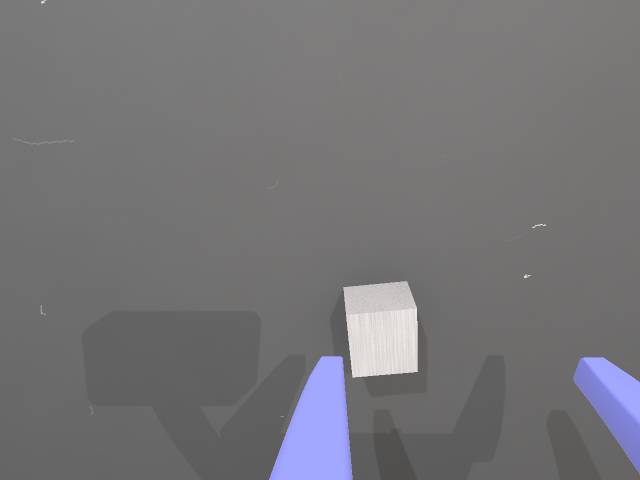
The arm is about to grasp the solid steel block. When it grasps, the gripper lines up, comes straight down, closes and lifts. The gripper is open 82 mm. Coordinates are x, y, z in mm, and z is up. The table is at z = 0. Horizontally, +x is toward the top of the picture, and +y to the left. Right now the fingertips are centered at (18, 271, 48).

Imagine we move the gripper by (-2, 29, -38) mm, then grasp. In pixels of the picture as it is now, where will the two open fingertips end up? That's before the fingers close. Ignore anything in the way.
(272, 307) and (460, 308)

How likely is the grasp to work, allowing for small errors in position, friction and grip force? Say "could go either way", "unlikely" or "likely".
likely
